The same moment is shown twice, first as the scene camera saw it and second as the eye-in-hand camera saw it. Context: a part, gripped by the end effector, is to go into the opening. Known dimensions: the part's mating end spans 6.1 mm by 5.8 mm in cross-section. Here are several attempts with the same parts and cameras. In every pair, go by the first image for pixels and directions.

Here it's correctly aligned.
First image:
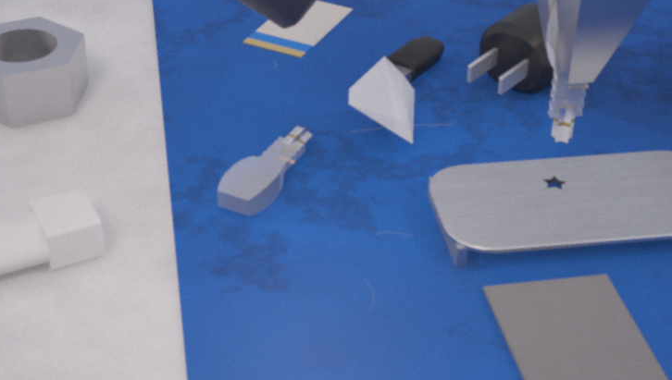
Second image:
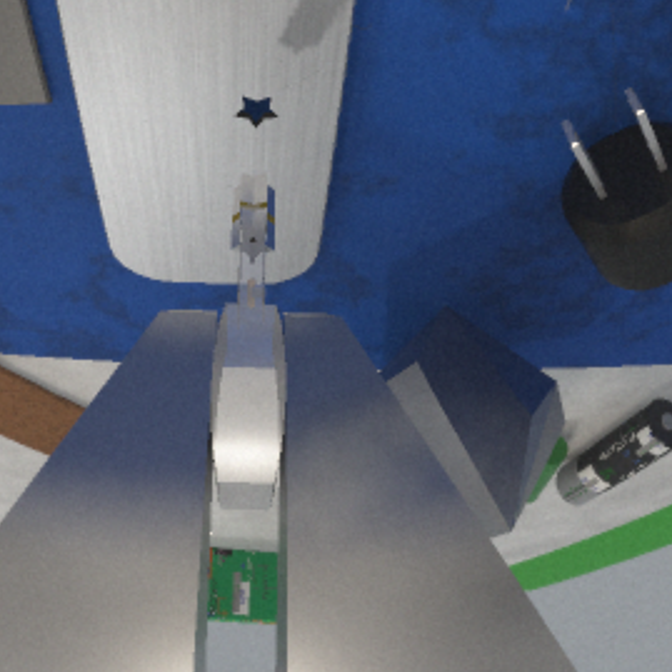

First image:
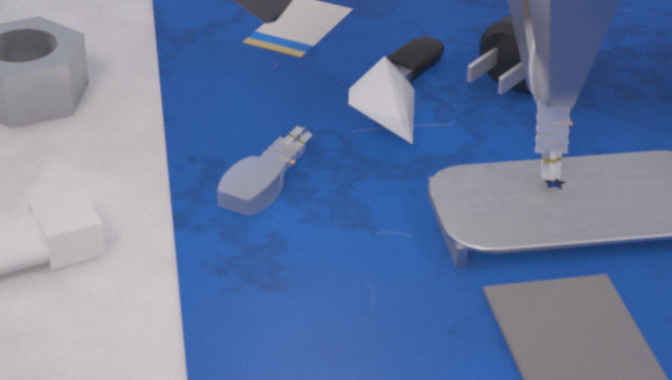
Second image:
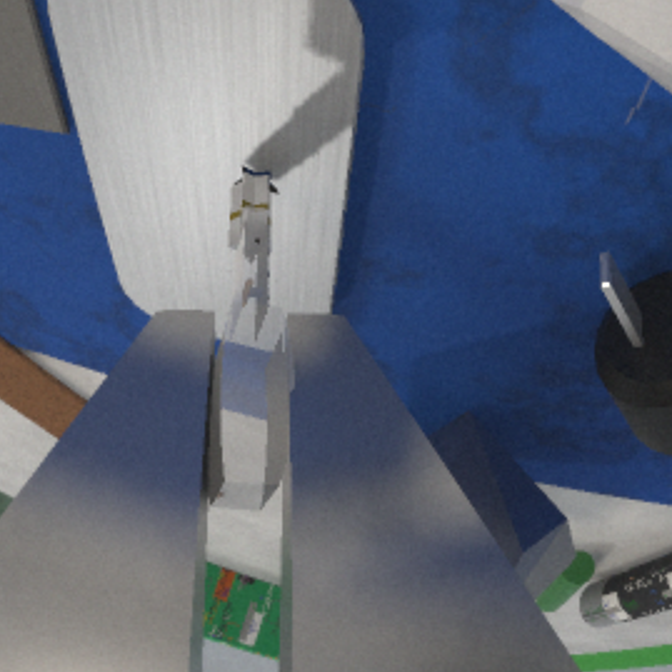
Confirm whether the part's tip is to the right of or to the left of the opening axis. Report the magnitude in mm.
1.6 mm left
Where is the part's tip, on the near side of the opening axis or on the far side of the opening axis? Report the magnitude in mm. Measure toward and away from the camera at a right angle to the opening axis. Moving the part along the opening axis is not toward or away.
0.6 mm to the near side
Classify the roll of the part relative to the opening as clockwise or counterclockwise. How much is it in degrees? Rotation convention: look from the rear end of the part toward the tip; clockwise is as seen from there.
12° clockwise

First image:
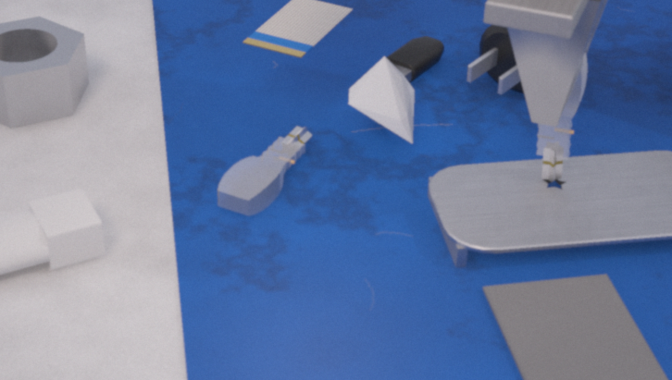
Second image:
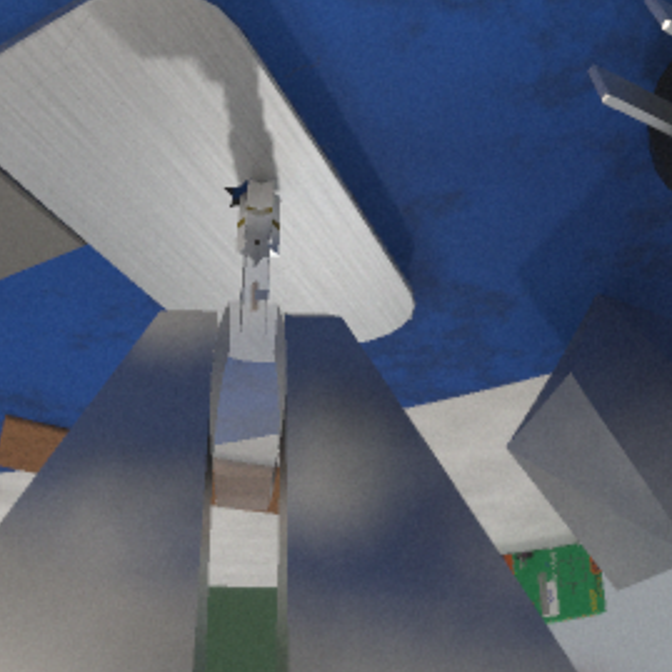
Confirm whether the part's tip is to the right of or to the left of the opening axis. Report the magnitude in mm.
1.3 mm left
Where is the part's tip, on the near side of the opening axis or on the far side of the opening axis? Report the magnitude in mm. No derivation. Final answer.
2.3 mm to the far side
